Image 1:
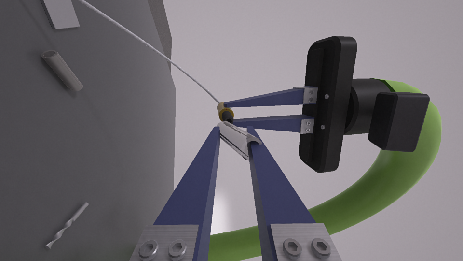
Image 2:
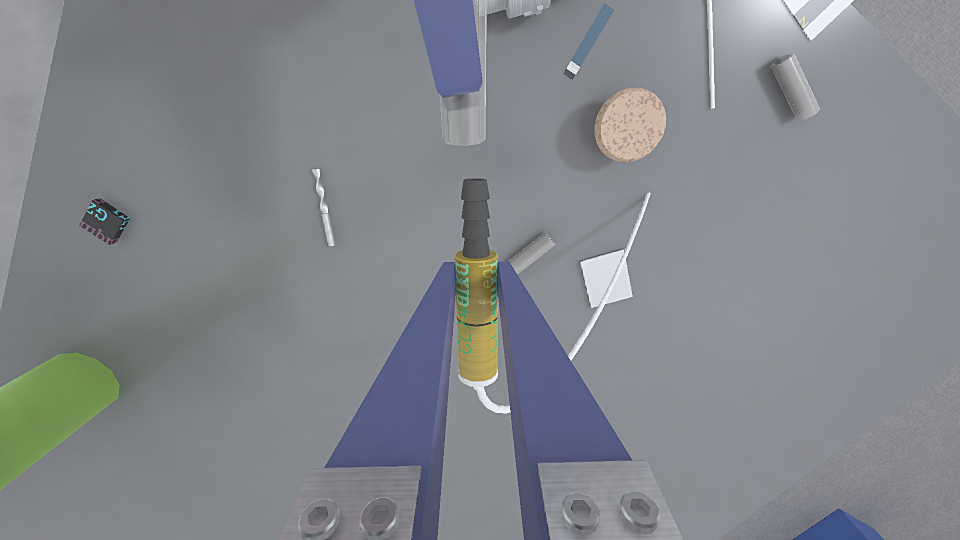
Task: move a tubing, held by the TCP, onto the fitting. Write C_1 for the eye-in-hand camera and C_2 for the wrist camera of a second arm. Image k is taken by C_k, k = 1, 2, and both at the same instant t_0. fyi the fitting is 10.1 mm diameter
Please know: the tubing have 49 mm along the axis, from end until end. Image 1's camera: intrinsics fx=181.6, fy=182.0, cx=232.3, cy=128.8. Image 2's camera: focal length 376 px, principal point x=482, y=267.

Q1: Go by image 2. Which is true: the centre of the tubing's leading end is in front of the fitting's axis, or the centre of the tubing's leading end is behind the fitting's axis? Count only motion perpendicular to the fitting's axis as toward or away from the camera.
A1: Behind

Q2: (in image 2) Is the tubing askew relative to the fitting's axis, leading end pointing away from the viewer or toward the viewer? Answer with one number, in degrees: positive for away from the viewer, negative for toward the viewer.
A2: +16

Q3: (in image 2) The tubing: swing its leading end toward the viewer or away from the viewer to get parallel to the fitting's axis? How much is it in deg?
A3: Toward, 16°

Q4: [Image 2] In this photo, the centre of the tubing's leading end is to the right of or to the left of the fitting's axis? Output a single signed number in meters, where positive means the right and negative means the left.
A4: -0.003

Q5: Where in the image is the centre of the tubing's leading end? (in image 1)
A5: x=223, y=129

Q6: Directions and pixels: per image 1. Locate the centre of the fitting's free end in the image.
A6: x=229, y=121

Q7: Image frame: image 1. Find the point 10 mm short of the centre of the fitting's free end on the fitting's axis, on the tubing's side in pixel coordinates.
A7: x=230, y=124

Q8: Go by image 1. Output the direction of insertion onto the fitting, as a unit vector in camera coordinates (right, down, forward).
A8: [-0.12, -0.27, 0.96]

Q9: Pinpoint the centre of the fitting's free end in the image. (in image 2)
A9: x=475, y=179

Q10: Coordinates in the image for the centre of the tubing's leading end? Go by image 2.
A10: x=463, y=139

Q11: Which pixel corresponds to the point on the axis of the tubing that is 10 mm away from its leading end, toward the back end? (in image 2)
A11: x=463, y=108

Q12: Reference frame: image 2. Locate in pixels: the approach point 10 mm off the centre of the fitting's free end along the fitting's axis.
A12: x=474, y=148

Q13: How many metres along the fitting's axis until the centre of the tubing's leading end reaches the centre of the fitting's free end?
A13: 0.013 m

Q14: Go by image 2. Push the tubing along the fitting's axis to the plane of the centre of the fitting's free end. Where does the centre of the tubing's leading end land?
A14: x=464, y=177

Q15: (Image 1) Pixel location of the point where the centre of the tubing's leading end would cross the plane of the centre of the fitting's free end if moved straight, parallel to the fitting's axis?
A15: x=222, y=125
